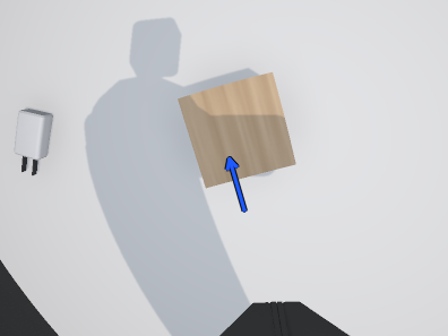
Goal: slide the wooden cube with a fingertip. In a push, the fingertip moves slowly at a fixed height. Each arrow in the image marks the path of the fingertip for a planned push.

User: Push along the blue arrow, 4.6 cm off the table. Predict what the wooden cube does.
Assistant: It slides, and turns clockwise by about 15° (seen from above).
